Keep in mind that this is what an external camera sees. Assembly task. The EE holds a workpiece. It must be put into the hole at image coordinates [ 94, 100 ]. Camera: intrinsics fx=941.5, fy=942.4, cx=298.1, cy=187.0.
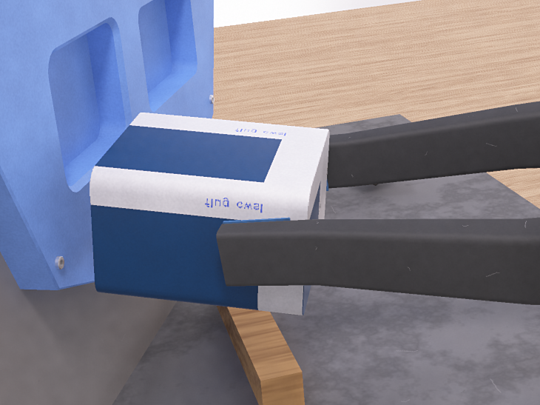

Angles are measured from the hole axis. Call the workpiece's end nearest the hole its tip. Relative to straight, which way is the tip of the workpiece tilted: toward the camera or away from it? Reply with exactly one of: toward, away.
toward

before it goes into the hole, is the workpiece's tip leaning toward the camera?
yes

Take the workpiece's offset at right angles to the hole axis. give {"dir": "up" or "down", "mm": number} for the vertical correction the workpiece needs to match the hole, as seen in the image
{"dir": "up", "mm": 33.0}

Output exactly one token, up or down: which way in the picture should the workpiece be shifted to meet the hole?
up

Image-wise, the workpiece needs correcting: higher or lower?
Higher

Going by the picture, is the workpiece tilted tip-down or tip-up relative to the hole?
tip-up

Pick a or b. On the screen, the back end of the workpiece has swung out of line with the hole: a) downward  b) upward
a

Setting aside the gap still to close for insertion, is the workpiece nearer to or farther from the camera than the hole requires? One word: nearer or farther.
nearer

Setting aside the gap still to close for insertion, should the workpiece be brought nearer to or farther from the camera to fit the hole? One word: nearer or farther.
farther

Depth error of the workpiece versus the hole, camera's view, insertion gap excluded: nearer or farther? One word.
nearer
